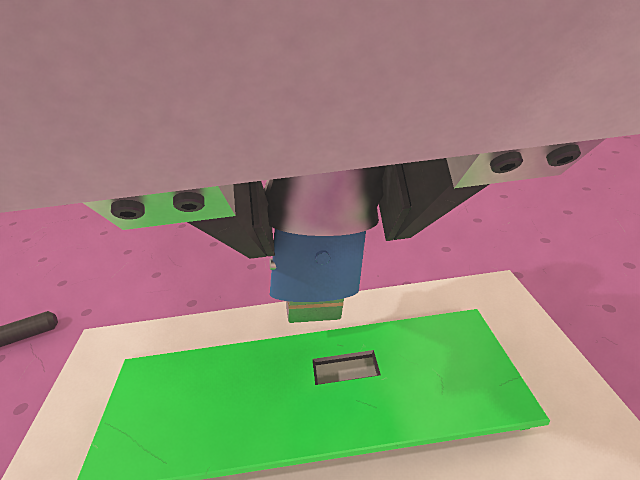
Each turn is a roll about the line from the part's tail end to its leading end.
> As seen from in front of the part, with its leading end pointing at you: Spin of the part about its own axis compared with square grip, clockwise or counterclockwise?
Clockwise
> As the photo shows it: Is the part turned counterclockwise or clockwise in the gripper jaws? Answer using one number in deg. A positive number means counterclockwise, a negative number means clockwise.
5.0
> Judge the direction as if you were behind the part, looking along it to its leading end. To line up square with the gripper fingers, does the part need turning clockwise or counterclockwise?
Clockwise
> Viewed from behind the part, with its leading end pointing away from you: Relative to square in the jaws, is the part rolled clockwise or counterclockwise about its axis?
Counterclockwise
